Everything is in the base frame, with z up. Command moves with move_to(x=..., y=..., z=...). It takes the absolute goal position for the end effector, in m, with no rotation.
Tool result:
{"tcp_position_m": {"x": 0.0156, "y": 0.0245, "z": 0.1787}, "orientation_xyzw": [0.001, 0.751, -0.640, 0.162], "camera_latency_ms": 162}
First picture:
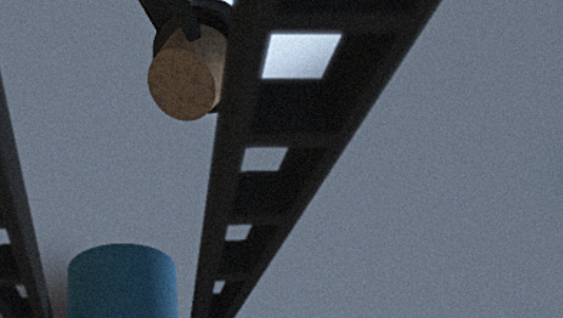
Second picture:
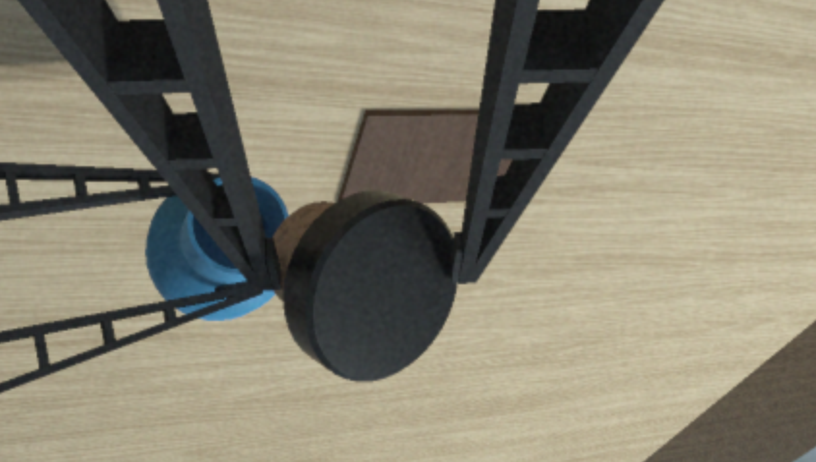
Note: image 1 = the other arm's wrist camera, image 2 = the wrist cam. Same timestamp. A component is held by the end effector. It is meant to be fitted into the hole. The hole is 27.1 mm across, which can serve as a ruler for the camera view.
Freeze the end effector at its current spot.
move_to(x=0.0156, y=0.0245, z=0.1787)
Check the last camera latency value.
162 ms
